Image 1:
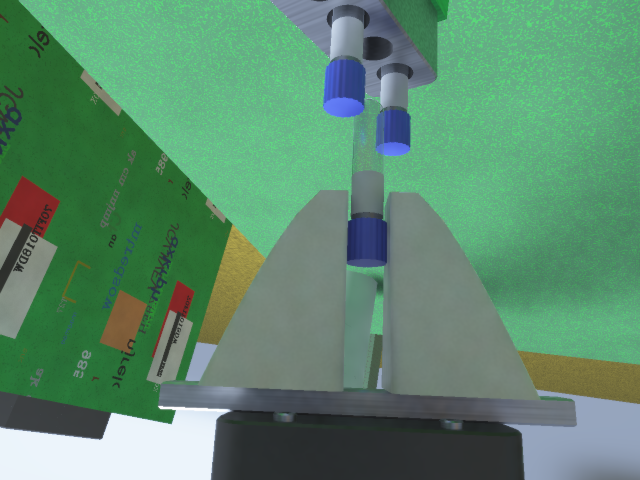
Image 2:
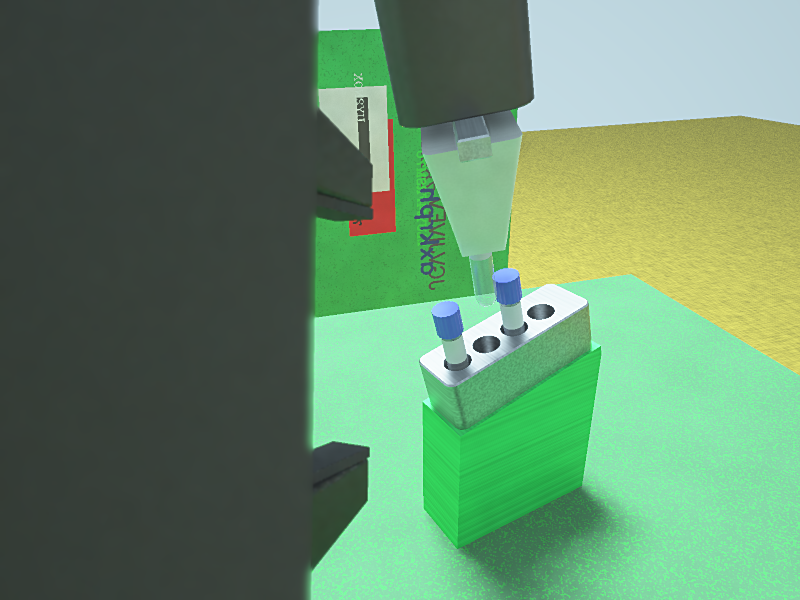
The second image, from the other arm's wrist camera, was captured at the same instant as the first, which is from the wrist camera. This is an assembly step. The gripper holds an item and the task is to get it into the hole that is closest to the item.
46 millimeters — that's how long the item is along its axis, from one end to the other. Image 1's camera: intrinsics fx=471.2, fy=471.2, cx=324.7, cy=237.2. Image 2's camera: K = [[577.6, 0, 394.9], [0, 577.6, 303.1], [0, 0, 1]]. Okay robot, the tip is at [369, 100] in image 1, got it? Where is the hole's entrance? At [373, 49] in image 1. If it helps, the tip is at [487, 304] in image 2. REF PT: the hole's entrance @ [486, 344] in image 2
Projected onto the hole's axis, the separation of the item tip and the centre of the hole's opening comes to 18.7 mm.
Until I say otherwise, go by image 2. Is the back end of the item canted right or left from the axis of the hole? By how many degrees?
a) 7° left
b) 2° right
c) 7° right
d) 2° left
b
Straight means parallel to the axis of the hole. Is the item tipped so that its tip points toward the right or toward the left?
Its tip points toward the left.
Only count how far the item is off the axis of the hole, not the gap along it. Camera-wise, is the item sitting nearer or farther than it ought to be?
farther
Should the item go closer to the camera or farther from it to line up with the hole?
Closer
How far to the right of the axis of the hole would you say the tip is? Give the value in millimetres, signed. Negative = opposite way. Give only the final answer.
3.4
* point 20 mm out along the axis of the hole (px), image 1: [371, 111]
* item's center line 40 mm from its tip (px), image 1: [366, 239]
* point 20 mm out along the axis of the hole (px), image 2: [478, 304]
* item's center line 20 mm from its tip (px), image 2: [481, 260]
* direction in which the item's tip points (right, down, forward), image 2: [0.20, 0.81, 0.54]
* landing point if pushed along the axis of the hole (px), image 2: [494, 341]
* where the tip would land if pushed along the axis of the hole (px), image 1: [371, 41]
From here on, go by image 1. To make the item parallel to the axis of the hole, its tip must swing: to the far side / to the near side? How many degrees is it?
near side, 2°
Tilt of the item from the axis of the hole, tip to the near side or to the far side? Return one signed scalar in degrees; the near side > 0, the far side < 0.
-2
